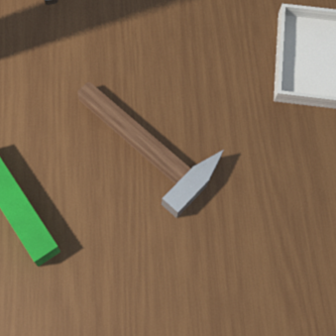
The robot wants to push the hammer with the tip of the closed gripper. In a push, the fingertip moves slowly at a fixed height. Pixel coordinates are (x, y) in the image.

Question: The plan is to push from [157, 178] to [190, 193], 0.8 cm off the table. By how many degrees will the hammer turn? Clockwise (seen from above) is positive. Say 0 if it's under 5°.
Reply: -18
